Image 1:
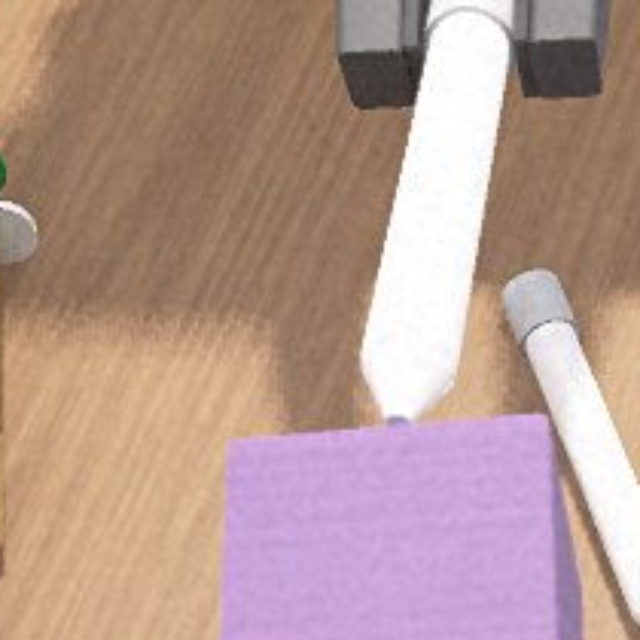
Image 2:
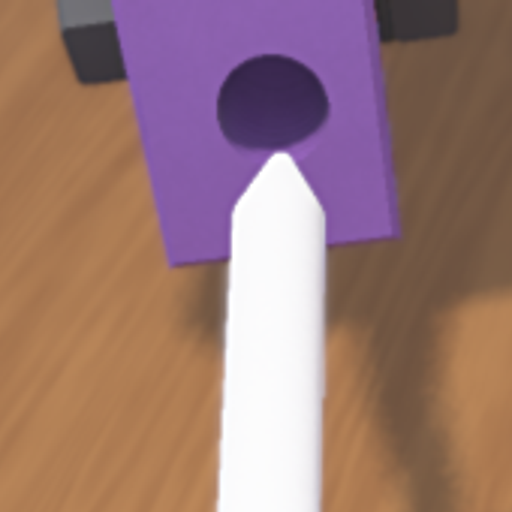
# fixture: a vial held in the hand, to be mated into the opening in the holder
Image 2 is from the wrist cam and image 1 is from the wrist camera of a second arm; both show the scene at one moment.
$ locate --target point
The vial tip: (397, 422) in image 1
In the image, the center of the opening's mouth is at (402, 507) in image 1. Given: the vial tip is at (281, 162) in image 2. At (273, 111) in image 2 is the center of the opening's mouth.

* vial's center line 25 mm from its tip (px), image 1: (431, 249)
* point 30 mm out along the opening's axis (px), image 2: (270, 249)
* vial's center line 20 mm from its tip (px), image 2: (276, 321)
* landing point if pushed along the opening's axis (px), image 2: (281, 124)
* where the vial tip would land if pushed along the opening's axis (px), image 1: (397, 516)
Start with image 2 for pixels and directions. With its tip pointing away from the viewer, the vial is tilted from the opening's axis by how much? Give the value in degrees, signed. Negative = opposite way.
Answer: -19
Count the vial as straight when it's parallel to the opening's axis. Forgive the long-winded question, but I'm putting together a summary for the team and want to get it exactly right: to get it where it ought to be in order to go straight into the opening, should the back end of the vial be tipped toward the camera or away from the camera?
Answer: Toward
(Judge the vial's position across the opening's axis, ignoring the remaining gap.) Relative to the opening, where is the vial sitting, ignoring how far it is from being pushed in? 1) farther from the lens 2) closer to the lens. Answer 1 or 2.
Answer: 1
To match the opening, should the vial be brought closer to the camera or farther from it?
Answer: Closer
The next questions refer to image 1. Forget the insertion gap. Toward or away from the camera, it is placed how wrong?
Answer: Too far away from the camera
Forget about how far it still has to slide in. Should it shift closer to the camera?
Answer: Yes
